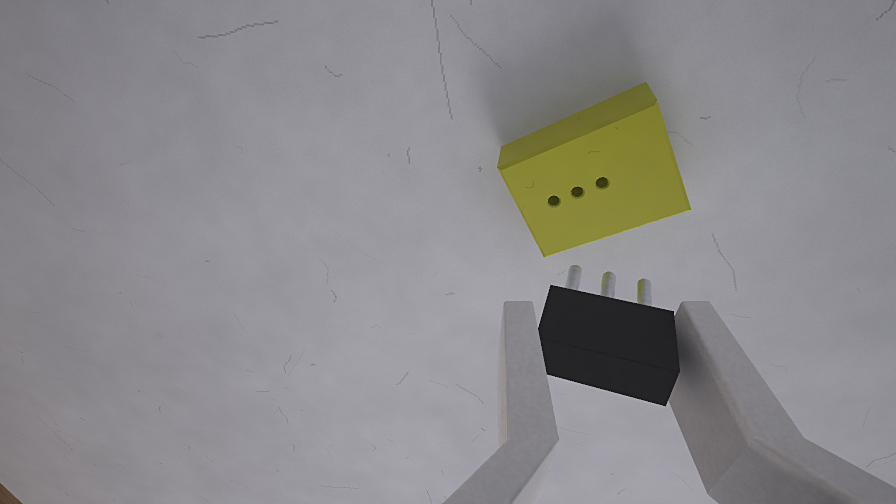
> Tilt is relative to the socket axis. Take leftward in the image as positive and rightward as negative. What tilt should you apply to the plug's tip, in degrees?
8°
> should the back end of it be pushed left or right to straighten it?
right
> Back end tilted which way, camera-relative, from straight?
Toward the camera.
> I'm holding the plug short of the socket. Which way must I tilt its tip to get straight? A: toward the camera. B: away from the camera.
A
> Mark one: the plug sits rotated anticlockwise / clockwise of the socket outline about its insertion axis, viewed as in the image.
clockwise
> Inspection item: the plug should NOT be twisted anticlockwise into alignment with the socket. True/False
False
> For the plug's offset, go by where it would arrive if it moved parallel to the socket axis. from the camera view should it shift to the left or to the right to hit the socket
to the left
